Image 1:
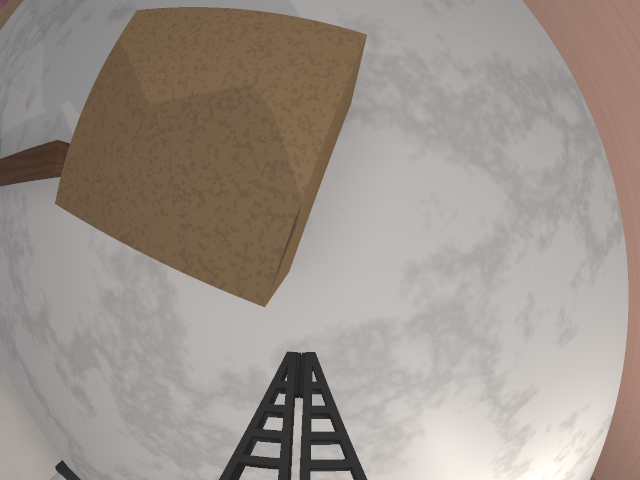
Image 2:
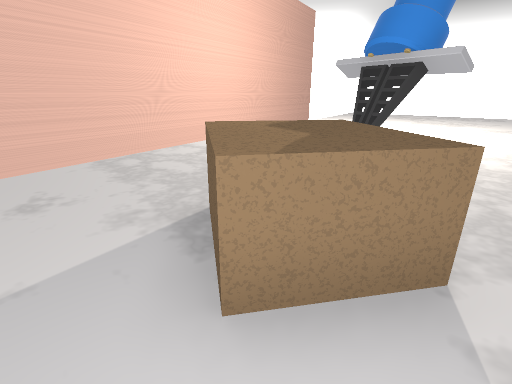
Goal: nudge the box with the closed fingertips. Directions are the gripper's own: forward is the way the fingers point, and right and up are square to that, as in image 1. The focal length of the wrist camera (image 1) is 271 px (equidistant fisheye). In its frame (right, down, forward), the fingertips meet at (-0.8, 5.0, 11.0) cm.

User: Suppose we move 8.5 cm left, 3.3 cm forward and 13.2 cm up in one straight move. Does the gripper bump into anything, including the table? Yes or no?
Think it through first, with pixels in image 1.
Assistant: Path of the gripper's tip: (301, 354) to (94, 55)
Height above the table: 4.2 cm to 7.9 cm
After 3.6 cm, a finger hits the box at (263, 292).
Answer: Yes

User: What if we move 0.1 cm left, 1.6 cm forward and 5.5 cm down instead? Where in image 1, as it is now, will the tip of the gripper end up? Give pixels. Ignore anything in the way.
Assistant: (306, 378)

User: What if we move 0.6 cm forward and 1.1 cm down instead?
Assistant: (303, 356)

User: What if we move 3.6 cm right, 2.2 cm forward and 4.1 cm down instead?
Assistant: (367, 358)

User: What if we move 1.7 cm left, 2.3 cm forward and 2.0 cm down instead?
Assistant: (275, 338)

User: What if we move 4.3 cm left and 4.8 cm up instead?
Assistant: (172, 269)

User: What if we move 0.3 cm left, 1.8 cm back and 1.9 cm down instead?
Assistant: (295, 408)
